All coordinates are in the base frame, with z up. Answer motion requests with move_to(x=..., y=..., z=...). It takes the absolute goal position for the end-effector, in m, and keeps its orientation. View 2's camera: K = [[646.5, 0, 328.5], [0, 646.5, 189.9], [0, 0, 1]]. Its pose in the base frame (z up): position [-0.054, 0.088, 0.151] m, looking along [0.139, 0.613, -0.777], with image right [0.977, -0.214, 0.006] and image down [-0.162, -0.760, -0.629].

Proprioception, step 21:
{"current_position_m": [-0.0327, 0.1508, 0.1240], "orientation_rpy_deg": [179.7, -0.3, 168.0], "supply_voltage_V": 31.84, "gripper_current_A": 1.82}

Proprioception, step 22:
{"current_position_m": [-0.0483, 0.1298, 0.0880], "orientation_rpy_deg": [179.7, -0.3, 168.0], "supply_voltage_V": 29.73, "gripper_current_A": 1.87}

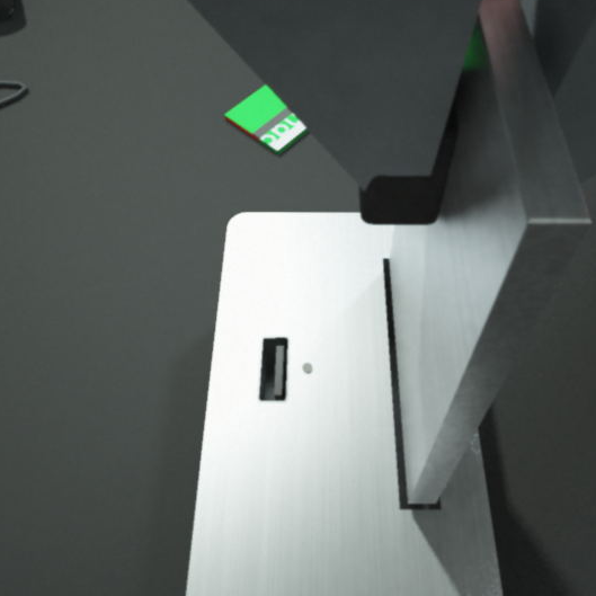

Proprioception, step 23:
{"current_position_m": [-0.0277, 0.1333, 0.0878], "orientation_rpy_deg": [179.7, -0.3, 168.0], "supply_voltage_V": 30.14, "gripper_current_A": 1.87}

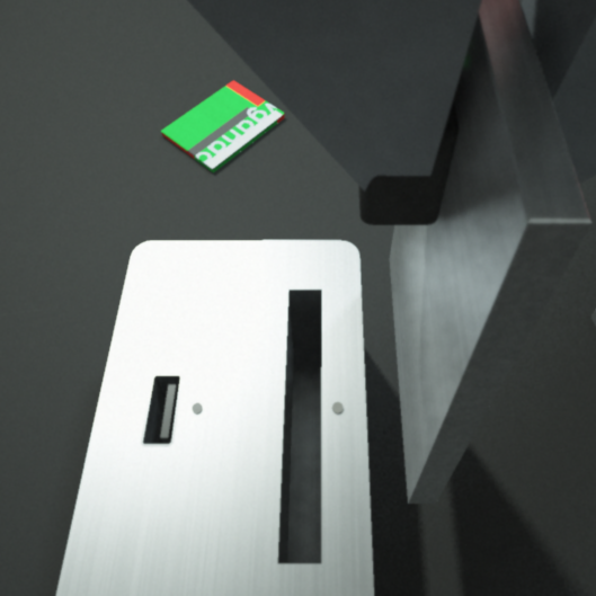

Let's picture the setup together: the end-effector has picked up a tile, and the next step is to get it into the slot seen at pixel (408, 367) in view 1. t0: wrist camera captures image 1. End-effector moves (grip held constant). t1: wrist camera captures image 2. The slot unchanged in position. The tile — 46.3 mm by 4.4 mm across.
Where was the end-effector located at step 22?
[-0.0483, 0.1298, 0.0880]

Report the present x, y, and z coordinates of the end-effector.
[-0.0277, 0.1333, 0.0878]
